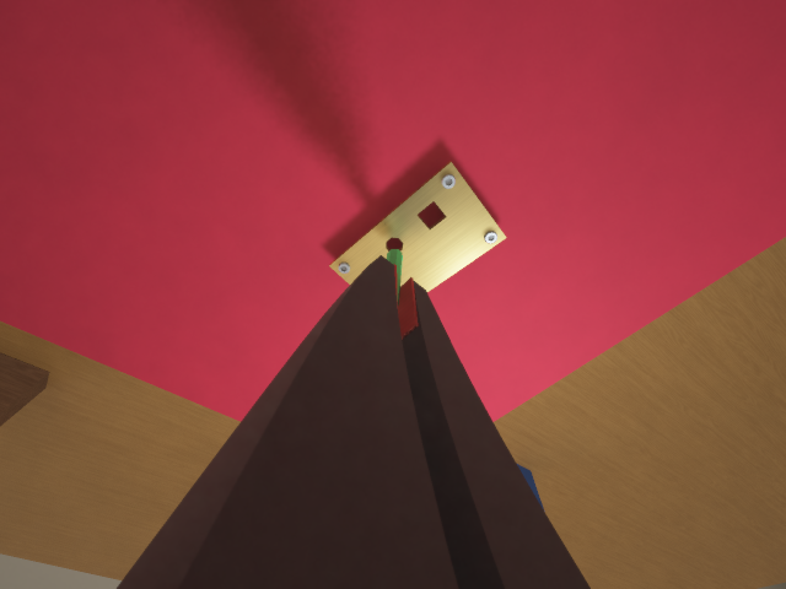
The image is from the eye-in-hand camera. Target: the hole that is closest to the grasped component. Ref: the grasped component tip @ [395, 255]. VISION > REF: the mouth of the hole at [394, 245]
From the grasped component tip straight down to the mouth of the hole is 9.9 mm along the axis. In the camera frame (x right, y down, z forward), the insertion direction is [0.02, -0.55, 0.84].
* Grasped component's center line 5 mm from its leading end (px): [394, 260]
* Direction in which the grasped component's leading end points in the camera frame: [0.06, -0.55, 0.83]
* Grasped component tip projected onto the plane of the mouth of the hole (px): [395, 246]
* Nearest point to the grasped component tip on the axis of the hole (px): [394, 254]

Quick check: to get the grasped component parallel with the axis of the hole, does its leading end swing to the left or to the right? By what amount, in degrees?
2° left

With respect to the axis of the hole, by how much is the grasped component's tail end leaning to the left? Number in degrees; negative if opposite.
2

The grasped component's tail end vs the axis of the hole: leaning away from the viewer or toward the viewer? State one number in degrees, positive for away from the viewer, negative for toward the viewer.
0
